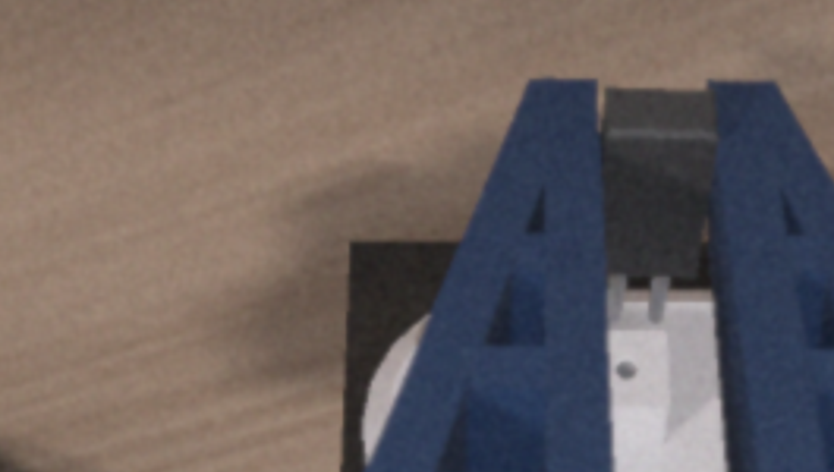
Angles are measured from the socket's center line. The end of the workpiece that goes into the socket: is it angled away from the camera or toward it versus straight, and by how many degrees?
Toward the camera, 10°
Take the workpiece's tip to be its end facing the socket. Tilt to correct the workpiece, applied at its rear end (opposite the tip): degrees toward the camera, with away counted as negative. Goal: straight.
10°
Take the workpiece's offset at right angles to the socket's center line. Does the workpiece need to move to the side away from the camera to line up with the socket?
Yes
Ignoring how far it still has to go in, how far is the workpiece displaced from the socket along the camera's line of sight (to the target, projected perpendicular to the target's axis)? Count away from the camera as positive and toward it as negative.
-1.5 mm
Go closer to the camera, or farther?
Farther.
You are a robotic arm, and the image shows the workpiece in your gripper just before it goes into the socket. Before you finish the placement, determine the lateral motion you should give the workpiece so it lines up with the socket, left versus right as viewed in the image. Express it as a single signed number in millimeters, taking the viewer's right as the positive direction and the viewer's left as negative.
-1.4 mm
